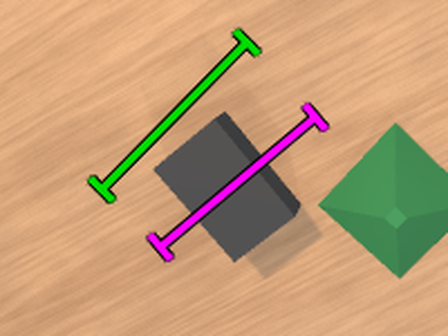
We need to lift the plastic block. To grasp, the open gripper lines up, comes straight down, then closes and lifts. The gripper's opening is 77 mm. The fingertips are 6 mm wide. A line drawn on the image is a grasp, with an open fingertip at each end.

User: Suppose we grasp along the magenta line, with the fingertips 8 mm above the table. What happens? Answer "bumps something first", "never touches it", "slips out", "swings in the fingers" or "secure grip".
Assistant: secure grip
